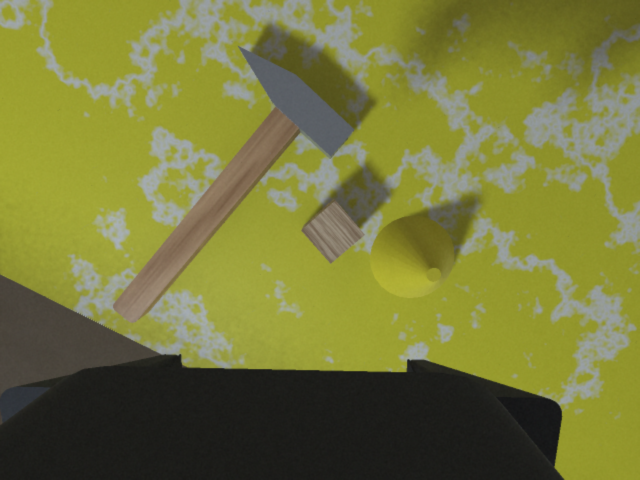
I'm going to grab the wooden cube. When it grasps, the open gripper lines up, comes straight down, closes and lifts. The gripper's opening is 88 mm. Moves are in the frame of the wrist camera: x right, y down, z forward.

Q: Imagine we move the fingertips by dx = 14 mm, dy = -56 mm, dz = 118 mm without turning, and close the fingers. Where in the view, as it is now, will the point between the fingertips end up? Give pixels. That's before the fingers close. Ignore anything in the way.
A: (324, 230)

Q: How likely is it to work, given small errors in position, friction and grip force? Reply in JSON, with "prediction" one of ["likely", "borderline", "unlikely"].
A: {"prediction": "likely"}

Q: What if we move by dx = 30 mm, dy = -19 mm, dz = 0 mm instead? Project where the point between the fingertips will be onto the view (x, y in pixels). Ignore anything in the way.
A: (369, 316)

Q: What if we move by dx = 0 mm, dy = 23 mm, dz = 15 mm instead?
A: (296, 404)
